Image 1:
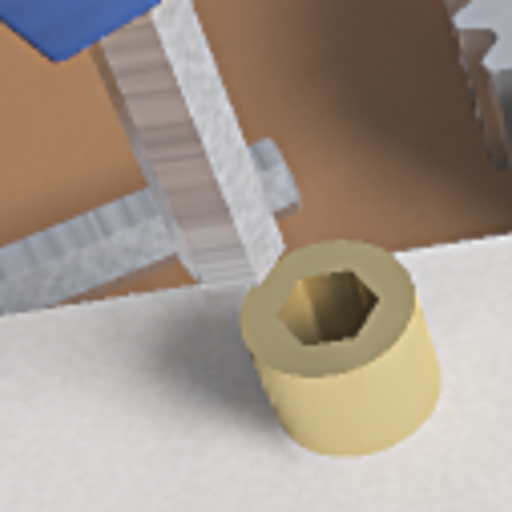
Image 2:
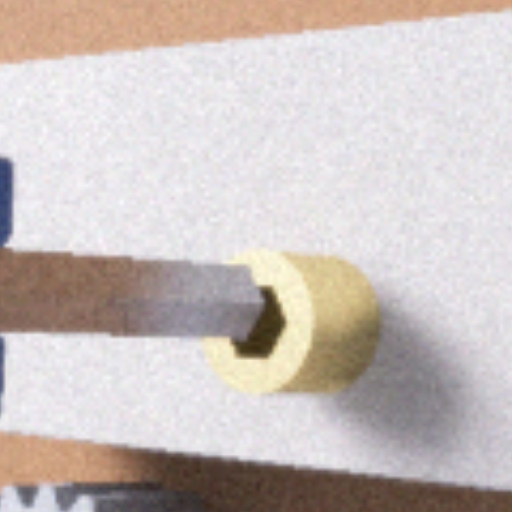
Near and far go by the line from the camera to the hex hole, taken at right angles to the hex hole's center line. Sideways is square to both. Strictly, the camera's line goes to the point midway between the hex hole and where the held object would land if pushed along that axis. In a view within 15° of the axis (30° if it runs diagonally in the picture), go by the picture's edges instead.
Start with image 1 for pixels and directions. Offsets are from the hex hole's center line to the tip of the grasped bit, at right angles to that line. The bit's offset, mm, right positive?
-4.9 mm

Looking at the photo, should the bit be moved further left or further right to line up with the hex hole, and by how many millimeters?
Further right, 4.9 mm

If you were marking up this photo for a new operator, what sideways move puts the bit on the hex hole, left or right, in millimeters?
Right, 4.9 mm
